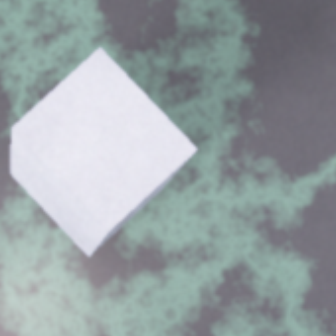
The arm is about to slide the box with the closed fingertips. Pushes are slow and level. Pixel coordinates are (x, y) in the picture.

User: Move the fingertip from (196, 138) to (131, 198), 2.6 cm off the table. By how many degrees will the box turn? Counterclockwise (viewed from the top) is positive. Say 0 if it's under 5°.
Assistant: -25
